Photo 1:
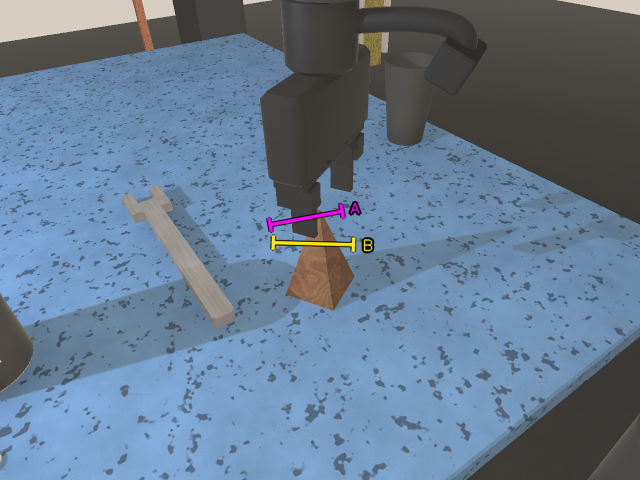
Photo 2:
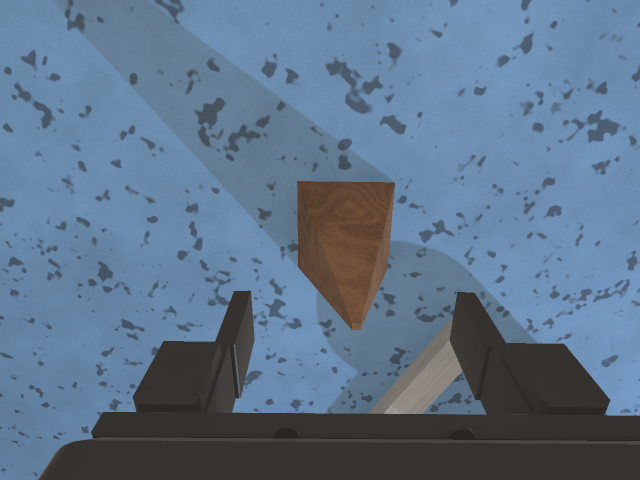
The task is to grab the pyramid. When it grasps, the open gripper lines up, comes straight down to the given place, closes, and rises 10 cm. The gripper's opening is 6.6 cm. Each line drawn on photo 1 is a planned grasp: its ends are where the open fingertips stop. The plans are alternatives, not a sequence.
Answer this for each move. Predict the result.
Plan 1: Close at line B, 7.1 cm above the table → The fingers miss it, and close on air.
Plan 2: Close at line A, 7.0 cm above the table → A finger catches its edge, and pushes it aside.
